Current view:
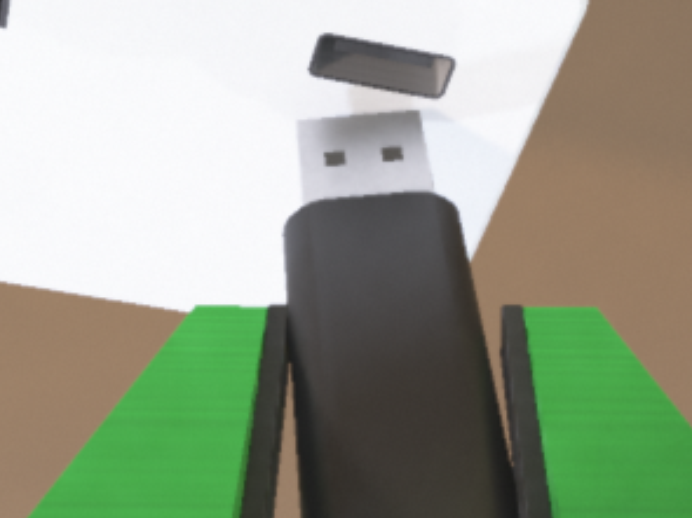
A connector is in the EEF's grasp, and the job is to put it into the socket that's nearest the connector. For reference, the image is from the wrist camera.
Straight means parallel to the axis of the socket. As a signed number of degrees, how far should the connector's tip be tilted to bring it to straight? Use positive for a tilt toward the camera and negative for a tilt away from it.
+3°
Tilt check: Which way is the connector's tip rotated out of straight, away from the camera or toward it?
The tip is rotated 3° away from the camera.
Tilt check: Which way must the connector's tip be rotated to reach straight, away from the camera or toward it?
The tip must be rotated 3° toward the camera.
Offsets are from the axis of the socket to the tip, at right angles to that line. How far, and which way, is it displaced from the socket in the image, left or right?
2.2 mm left
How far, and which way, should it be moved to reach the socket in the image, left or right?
2.2 mm right
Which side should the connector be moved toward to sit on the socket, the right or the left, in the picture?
right
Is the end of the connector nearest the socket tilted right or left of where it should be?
left
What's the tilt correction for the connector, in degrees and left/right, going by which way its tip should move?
7° right
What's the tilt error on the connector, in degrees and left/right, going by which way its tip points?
7° left
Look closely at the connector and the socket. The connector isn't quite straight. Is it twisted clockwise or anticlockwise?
anticlockwise
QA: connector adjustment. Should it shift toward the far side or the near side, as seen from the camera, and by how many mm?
Near side, 6.3 mm
